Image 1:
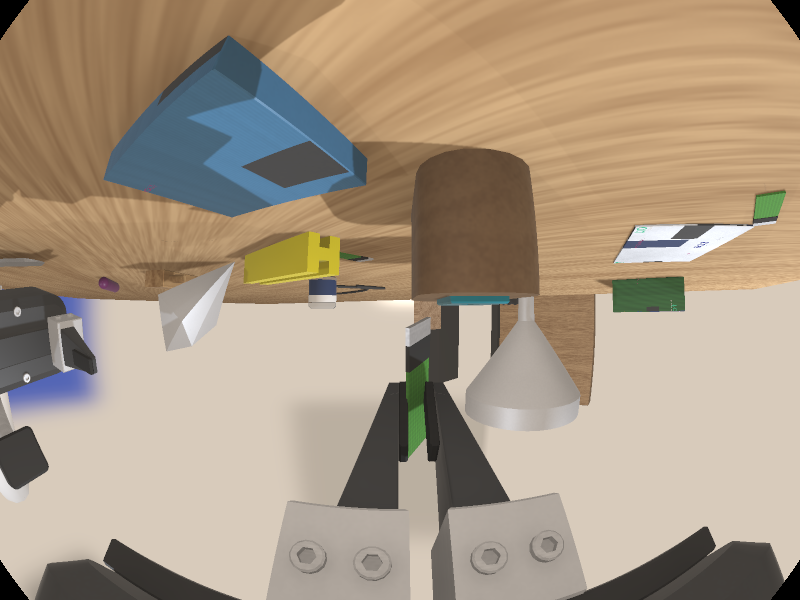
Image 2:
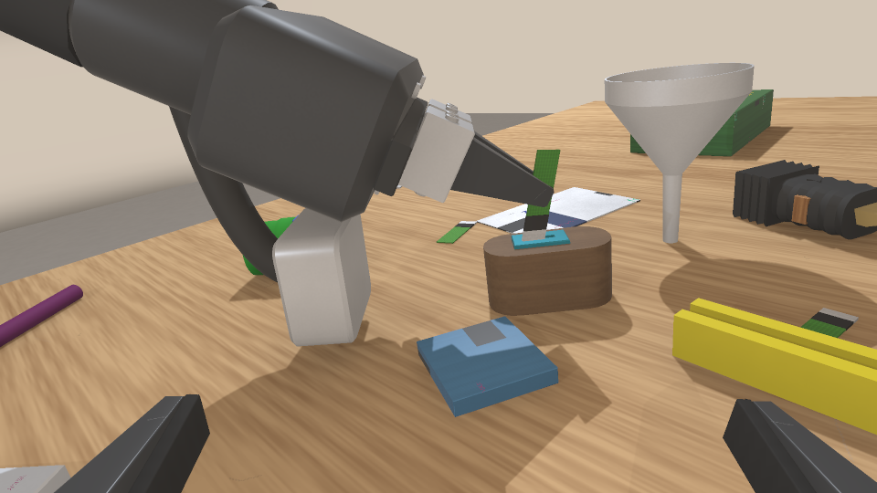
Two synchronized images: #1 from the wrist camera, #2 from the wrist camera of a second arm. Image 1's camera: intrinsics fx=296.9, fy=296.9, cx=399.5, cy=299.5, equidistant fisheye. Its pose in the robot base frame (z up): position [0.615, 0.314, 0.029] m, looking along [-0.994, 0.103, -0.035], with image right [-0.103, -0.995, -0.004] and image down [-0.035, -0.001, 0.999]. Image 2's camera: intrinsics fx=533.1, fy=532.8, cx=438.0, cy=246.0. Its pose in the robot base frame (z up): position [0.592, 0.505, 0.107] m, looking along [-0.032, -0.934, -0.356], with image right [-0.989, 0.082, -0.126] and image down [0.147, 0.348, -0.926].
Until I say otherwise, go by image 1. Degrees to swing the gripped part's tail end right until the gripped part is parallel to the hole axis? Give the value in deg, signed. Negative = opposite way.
1
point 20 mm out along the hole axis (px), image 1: (466, 386)
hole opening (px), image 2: (539, 237)
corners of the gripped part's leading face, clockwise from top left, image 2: (521, 240), (543, 238), (544, 239), (523, 241)
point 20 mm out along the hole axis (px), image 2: (536, 189)

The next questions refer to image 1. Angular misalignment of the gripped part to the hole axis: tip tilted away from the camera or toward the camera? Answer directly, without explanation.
toward

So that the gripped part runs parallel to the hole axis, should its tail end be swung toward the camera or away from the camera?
toward
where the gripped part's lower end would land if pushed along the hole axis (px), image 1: (419, 304)
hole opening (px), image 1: (468, 304)
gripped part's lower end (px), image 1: (418, 322)
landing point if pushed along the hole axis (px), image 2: (533, 249)

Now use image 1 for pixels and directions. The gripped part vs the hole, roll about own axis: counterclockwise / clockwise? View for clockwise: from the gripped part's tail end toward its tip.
counterclockwise
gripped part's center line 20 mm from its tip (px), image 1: (417, 401)
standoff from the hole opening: 4.0 mm

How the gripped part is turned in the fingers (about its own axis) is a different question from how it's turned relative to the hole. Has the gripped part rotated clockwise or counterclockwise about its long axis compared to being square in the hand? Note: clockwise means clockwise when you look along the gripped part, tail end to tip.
counterclockwise

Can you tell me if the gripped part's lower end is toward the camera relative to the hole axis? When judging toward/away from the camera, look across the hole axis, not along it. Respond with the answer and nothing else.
yes
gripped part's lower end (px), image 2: (533, 239)

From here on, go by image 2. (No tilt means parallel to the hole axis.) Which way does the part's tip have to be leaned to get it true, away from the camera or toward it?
Away
